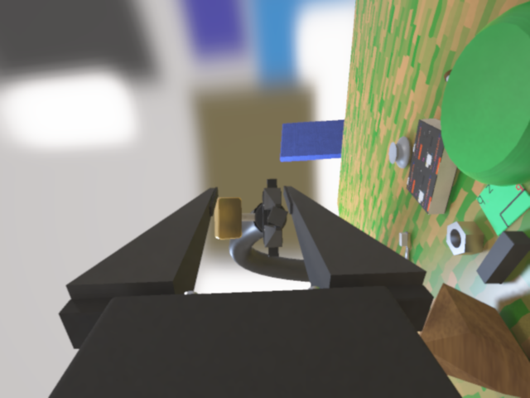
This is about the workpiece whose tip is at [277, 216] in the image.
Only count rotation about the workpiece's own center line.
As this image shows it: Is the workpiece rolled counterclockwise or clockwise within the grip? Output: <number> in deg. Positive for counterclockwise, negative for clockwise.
-23
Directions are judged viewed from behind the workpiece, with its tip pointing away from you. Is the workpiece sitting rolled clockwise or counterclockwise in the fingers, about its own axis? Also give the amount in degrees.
counterclockwise, 23 deg
